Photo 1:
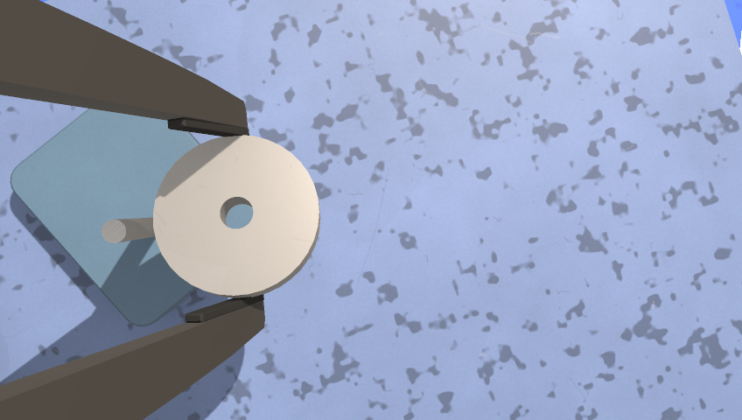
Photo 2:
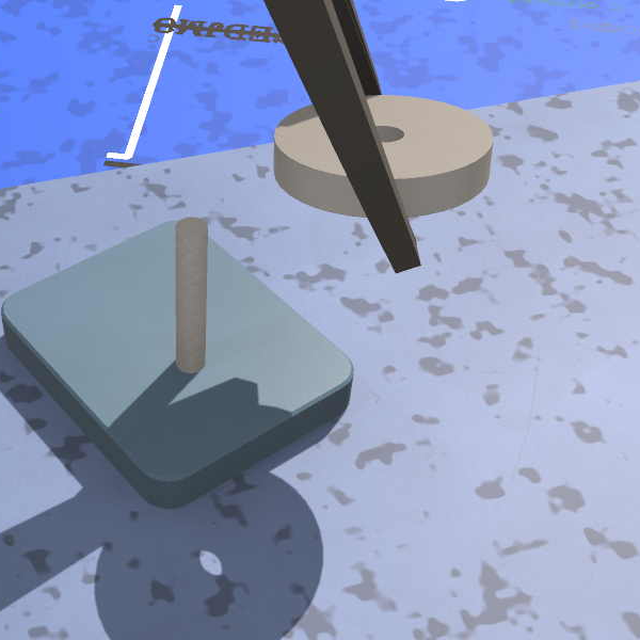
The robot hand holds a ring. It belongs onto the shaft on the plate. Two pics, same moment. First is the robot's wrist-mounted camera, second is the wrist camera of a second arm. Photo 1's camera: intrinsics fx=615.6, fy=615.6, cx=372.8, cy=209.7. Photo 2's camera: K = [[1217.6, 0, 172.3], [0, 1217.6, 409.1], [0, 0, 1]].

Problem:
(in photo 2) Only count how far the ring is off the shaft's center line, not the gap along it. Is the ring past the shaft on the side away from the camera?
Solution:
Yes
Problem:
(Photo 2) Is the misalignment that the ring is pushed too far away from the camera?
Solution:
Yes
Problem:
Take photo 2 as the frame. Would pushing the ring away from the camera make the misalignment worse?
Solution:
Yes
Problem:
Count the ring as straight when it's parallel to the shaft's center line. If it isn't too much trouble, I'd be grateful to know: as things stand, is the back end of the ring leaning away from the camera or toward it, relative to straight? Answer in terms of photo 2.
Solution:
Away
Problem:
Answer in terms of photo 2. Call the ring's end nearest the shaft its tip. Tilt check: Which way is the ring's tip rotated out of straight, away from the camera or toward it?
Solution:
The tip is rotated 13.1° toward the camera.
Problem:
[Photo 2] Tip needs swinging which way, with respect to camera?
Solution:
Away from the camera.
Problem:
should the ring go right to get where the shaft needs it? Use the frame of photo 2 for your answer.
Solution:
no
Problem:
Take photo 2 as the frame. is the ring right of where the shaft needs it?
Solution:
yes
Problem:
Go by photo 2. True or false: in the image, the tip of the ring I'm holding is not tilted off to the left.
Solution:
True
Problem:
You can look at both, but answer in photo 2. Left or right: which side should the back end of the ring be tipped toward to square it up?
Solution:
Right
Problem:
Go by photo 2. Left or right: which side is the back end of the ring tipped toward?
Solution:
Left
